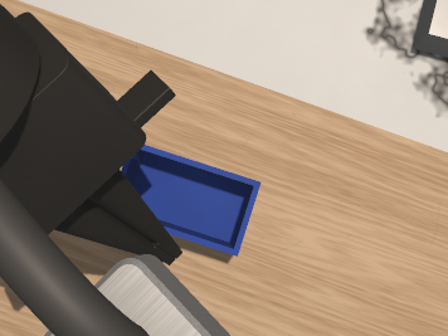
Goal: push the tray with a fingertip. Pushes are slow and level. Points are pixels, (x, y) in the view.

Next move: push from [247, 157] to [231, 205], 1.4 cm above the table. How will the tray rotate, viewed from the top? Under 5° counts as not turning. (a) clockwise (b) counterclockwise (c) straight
a
